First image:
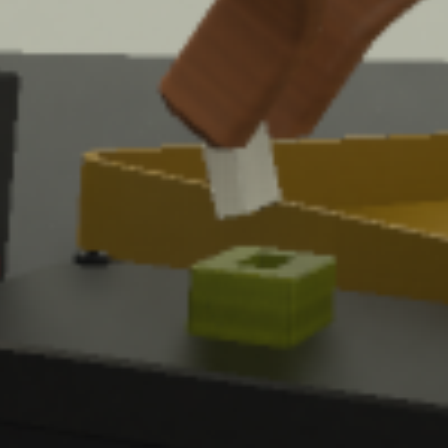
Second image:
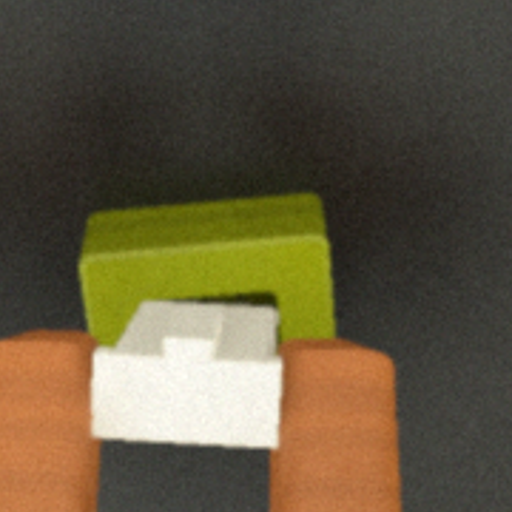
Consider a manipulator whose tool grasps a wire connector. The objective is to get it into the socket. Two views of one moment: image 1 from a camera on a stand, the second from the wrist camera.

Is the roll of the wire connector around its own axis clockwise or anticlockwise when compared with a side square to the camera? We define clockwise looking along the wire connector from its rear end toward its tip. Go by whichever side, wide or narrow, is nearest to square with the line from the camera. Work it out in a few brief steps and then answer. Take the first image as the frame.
Across its tip, its midline runs from [233, 212] to [266, 207]
Square to the camera, that would run from [231, 213] to [267, 205]
So it's rolled about 28° clockwise
So: Clockwise
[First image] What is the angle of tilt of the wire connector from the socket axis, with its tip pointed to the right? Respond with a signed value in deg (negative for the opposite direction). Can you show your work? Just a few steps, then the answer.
Tip at [249, 209]
10 mm back along its center line: [234, 137]
If it were straight, that would be at [255, 135]
The difference has a component of 20.3 px to the left
At about 7.38 px/mm, that's 20.3 / 7.38 = 2.8 mm
Its rear end leans asin(2.8 / 10) = 16° that way, so its tip points to the right
So: 16
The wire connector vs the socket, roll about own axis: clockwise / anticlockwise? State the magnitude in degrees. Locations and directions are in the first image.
8° clockwise
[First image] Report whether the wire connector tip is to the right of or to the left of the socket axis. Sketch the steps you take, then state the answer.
Tip at [249, 209], socket at [265, 261]
Gap along the axis ≈ 6.6 mm
Pushed straight in, it lands at [246, 258]
Its miss has a component of 19.4 px to the left
Scale that way ≈ 7.4 px/mm
Offset = 19.4 / 7.4 = 2.6 mm
So: Left
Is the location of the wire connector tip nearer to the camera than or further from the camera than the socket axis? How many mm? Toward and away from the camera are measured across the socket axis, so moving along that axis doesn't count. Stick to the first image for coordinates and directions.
0.9 mm further
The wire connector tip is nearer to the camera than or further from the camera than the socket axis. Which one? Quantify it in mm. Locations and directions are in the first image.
0.9 mm further
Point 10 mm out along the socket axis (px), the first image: [271, 186]
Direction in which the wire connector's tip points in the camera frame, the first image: [0.21, 0.98, -0.07]
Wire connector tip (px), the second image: [208, 335]
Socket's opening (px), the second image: [211, 327]
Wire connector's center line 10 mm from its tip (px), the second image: [197, 365]
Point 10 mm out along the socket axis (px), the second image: [211, 388]
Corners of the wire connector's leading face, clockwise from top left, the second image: [141, 299], [277, 307], [274, 370], [139, 362]
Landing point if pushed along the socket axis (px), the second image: [208, 297]
